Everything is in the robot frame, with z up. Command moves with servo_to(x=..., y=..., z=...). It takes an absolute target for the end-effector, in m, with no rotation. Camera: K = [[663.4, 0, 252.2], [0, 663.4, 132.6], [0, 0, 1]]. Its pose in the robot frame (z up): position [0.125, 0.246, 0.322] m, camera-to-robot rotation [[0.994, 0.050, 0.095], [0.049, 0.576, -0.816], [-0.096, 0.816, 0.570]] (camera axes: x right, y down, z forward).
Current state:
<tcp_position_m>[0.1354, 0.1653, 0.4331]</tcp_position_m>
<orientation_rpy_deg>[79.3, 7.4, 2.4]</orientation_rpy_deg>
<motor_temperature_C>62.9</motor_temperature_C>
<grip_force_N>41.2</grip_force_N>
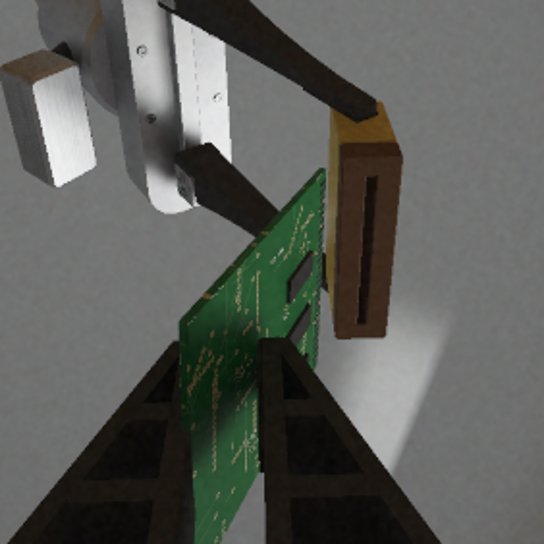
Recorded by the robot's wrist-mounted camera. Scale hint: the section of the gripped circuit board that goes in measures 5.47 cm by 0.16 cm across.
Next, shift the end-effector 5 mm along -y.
servo_to(x=0.1354, y=0.1603, z=0.4331)
